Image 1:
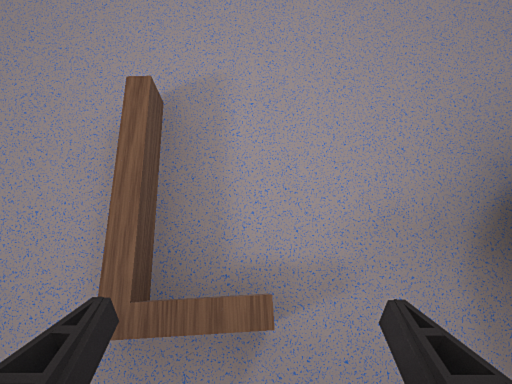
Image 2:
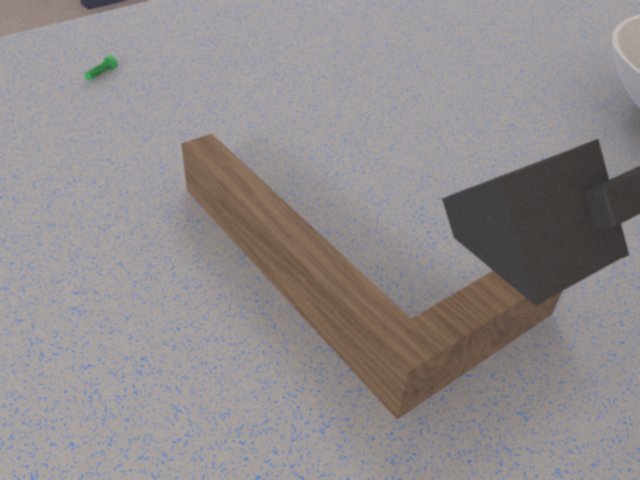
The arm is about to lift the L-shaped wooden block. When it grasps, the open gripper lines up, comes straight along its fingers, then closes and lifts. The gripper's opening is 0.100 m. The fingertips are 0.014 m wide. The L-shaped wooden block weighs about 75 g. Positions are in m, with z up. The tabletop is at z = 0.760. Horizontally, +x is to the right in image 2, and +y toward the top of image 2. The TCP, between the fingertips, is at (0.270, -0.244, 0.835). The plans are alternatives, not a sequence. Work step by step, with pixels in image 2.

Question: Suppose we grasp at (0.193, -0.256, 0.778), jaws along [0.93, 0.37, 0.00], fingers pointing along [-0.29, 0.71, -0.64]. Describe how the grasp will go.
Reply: Open fingertips: (226, 325) and (449, 266)
Their height above the table: 0.018 m
Way in: a finger hits the L-shaped wooden block at (498, 283).
Answer: A finger hits the L-shaped wooden block on the way in.

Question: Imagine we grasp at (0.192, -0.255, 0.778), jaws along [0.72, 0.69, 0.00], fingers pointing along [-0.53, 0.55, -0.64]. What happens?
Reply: Open fingertips: (244, 357) and (418, 238)
Their height above the table: 0.018 m
Way in: clear.
The fingers overlap it by 0.026 m from their tips.
Width at the pads: 0.019 m
Once gripped, the pads press on it head-on.
Weight: about 75 g
Center of mass: (348, 272)
The pads can hold that.
Answer: It's held firmly, and lifts cleanly.
